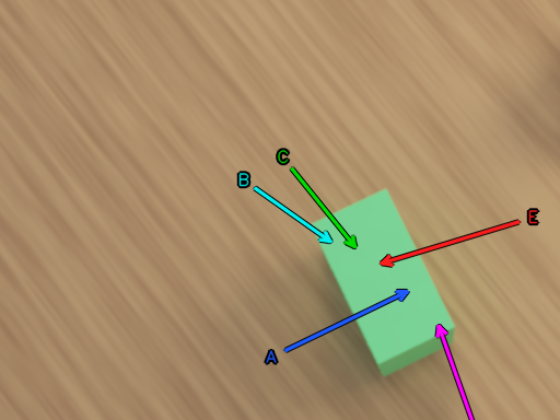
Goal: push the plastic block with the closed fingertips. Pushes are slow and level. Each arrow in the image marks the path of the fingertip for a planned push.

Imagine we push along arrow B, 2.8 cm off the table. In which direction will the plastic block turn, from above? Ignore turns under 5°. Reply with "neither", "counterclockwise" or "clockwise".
neither
